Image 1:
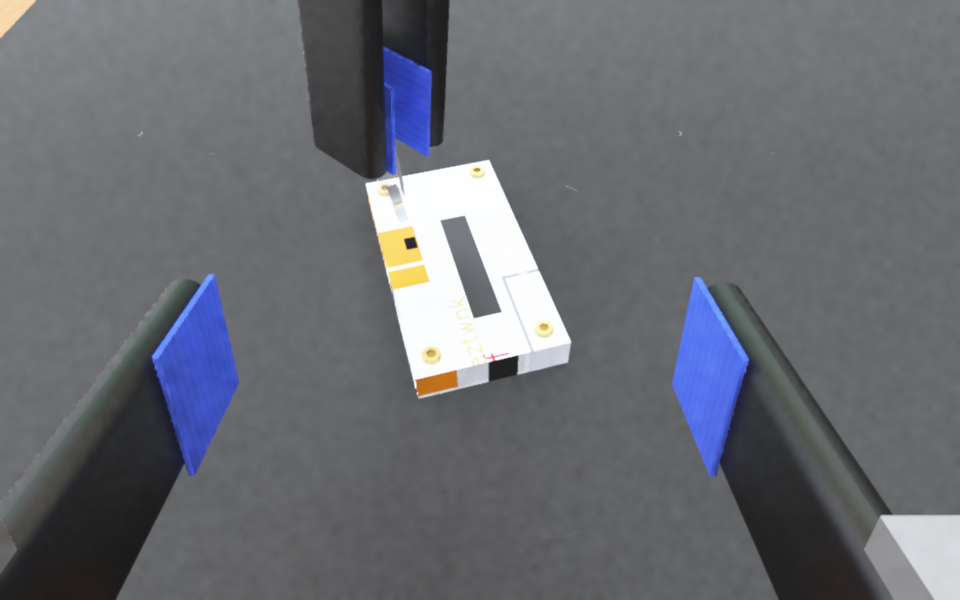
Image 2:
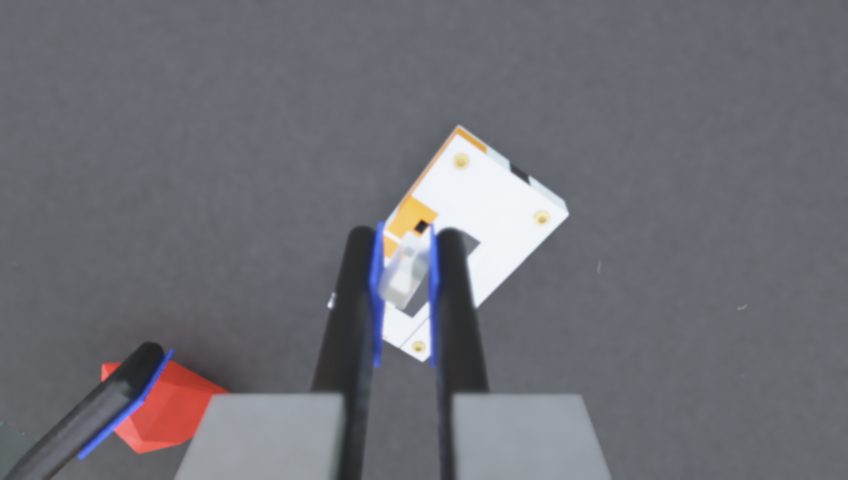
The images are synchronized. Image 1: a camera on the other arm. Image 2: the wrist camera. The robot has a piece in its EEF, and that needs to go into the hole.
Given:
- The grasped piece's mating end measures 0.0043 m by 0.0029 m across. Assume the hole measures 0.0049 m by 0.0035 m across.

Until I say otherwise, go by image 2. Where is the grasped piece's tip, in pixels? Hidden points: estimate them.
(412,243)

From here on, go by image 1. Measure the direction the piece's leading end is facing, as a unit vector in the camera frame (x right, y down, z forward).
[0.23, 0.82, 0.53]

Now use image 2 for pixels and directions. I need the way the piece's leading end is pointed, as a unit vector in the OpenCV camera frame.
[0.02, -0.16, 0.99]

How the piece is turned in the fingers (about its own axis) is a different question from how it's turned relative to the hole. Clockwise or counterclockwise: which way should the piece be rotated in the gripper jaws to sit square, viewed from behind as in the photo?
Counterclockwise

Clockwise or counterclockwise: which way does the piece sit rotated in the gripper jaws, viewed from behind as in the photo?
Clockwise

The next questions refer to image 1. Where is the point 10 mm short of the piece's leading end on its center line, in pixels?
(392,187)

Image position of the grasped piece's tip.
(403,219)

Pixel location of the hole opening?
(410,243)

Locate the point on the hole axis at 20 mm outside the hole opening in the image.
(403,191)

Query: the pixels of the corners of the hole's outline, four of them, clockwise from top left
(403,238), (414,236), (418,247), (406,250)

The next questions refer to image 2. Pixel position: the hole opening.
(421,226)

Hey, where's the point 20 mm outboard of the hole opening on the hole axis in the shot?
(413,260)

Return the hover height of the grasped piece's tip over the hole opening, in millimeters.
11 mm

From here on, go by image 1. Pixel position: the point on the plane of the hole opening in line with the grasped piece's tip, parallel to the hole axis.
(407,246)

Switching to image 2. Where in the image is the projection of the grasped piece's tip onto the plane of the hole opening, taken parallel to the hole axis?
(416,226)

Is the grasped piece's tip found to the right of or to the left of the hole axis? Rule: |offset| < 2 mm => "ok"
ok

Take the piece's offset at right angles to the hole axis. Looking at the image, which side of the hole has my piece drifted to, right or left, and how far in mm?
Left, 2 mm

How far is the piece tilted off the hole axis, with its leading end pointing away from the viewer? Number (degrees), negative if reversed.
21

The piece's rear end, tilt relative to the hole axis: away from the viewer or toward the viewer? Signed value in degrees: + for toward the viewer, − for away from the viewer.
21

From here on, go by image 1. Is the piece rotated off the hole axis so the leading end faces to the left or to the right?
right

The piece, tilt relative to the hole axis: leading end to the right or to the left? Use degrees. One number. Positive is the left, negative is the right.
-9
